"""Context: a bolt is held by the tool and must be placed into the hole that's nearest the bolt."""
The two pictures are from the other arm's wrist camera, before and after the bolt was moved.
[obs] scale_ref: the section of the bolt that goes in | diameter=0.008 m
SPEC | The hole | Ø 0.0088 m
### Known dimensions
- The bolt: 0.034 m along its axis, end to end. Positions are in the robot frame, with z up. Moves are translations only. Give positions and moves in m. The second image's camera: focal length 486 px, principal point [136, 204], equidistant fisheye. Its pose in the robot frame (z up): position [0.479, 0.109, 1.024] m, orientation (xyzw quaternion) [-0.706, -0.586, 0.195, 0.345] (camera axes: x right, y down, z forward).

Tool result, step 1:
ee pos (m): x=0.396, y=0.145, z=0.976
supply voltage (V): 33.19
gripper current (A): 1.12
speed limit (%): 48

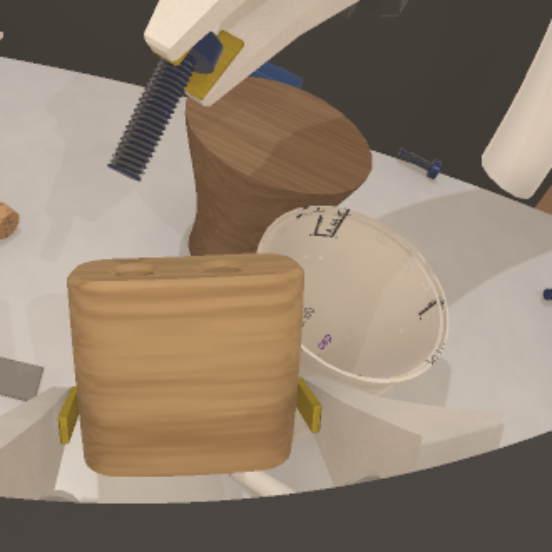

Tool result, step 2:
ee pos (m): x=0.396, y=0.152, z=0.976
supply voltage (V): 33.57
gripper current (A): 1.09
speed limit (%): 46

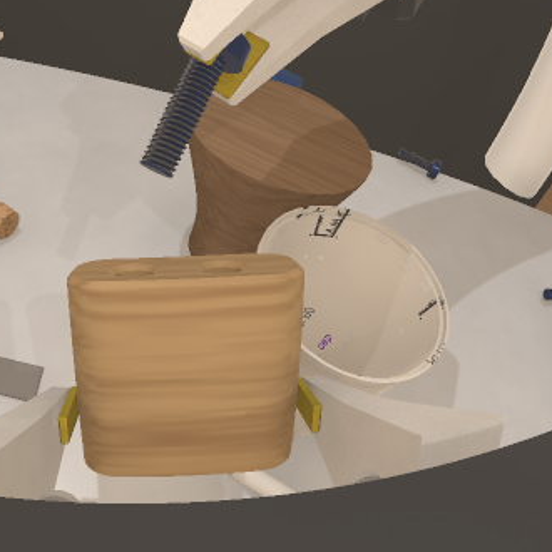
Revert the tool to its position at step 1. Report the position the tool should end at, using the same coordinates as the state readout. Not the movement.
x=0.396, y=0.145, z=0.976
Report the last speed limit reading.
46%
